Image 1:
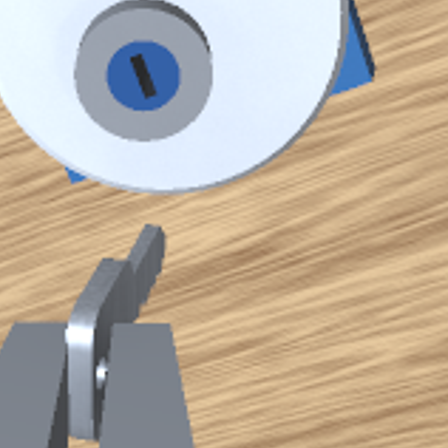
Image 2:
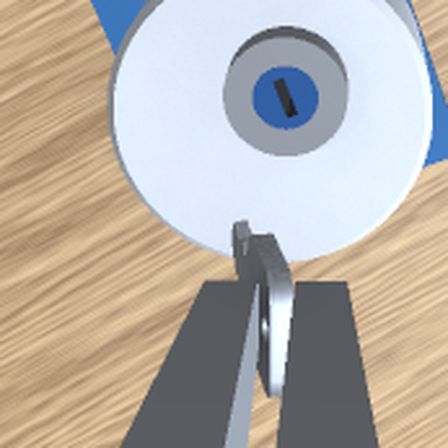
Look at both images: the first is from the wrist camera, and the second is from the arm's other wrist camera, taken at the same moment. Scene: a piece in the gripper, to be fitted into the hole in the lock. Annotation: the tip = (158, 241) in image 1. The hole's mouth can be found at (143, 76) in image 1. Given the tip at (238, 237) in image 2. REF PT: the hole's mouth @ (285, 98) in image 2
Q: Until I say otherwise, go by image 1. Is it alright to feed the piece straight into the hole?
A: No. Swing the piece's rear end 13 deg to the right and 5 deg nearer to the camera, pivoting on its tip. Twist it 21 deg anticlockwise, as seen from its rear end. Shift the piece 3.7 mm to the left and 2.1 mm nearer to the camera. Then guide it straight in.
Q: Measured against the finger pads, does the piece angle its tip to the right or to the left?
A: Right
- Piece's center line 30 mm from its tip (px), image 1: (97, 355)
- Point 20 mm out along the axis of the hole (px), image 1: (141, 108)
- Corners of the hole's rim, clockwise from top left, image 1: (129, 57), (141, 53), (157, 94), (145, 98)
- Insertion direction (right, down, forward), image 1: [0.00, -0.32, 0.95]
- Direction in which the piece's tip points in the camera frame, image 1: [0.24, -0.37, 0.90]
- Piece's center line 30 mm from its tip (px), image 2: (272, 318)
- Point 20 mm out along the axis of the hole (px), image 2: (280, 130)
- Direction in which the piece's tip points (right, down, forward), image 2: [-0.23, -0.24, 0.94]
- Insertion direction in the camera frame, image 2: [0.00, -0.32, 0.95]
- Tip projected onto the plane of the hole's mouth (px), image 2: (268, 88)
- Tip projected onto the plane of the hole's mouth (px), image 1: (161, 87)
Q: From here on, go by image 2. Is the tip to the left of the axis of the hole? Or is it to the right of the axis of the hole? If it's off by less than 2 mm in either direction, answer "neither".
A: Left
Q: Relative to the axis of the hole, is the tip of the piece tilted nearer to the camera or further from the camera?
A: Further
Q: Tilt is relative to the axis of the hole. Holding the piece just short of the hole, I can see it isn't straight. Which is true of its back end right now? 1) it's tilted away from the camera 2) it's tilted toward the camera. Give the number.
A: 2
